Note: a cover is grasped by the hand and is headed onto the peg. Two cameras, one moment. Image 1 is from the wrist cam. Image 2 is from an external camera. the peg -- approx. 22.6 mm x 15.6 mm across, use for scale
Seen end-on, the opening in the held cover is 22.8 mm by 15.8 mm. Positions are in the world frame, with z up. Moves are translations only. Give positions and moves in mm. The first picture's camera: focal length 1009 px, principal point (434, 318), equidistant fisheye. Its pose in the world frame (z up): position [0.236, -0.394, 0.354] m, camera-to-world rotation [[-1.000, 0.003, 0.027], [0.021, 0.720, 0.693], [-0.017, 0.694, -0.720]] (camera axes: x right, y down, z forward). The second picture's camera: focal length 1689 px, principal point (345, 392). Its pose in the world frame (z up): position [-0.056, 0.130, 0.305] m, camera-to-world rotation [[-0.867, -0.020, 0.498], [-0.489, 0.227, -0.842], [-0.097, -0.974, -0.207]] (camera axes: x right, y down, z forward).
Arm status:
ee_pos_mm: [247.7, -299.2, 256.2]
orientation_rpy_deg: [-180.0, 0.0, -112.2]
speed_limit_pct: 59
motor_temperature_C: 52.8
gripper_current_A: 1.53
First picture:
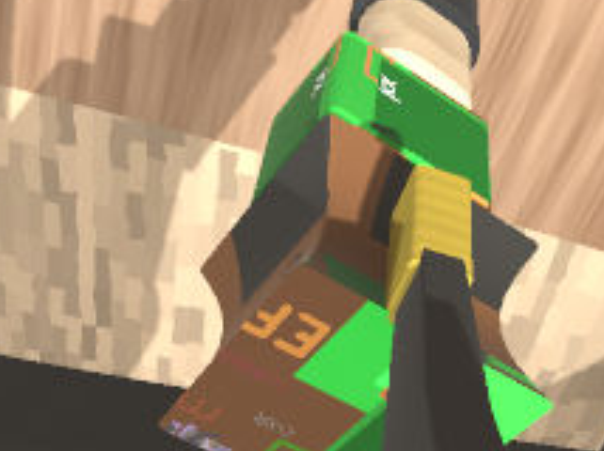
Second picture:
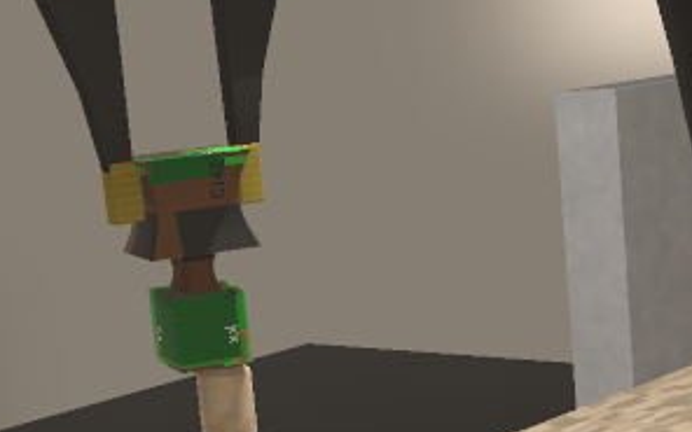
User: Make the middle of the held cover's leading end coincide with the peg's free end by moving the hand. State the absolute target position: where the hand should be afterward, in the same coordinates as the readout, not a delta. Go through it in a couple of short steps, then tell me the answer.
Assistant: Now at [247.7, -299.2, 256.2]
Move by [-5.1, -2.4, -1.4]
x: 247.7 - 5.1 = 242.6
y: -299.2 - 2.4 = -301.6
z: 256.2 - 1.4 = 254.8
Answer: [242.6, -301.6, 254.8]
